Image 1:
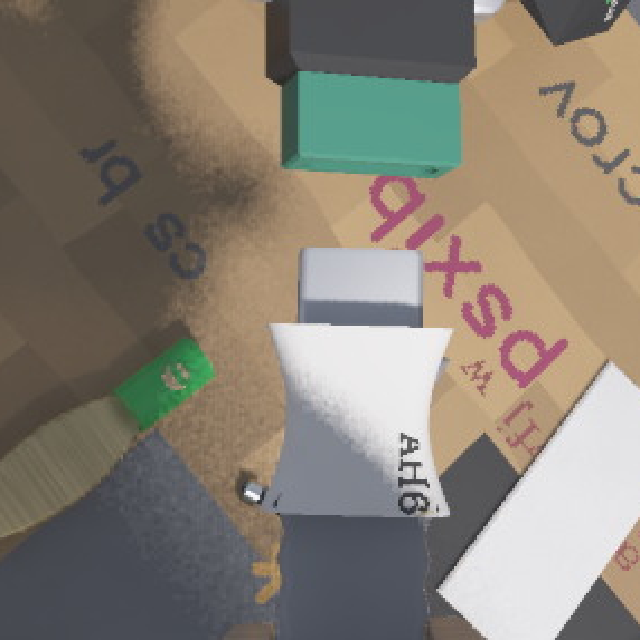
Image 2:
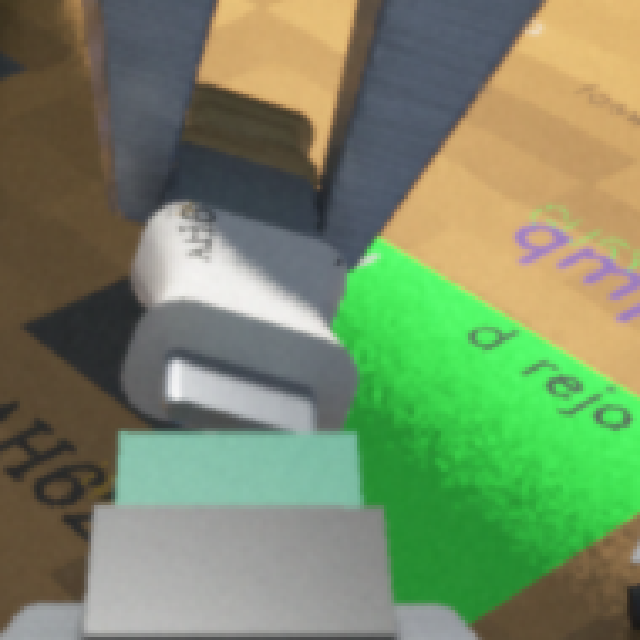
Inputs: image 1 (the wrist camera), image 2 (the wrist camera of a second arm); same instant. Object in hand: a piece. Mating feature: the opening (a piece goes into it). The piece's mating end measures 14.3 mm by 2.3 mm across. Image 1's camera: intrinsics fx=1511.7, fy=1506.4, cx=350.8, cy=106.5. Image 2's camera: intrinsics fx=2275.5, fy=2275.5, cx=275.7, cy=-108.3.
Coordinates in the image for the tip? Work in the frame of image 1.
(361, 249)
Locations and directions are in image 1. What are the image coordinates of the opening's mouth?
(371, 168)
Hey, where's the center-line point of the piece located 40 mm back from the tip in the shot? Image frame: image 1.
(351, 613)
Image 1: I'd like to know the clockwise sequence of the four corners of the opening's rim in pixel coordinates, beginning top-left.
(300, 167), (310, 160), (441, 168), (429, 176)
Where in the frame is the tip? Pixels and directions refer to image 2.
(240, 427)
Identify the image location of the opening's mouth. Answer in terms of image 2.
(237, 466)
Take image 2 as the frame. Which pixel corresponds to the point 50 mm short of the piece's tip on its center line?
(239, 189)
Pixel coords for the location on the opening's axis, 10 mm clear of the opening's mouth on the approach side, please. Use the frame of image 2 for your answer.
(237, 393)
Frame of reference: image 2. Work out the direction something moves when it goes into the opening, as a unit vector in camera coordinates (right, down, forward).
[0.02, 0.40, -0.92]
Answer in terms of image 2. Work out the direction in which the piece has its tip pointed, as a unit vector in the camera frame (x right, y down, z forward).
[0.02, 0.29, -0.96]
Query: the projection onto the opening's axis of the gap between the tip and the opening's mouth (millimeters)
8.9 mm
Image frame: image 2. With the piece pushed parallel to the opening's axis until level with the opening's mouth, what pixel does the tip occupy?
(241, 493)
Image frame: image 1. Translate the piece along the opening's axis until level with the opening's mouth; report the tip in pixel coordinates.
(360, 173)
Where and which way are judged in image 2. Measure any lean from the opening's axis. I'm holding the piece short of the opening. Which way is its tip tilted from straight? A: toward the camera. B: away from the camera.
A
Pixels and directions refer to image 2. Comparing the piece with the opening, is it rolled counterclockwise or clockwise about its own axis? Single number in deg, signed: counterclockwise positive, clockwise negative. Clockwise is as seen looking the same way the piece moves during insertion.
18
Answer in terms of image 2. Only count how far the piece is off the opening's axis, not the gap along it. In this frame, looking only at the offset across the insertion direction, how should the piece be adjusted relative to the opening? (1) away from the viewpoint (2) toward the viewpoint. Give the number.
2
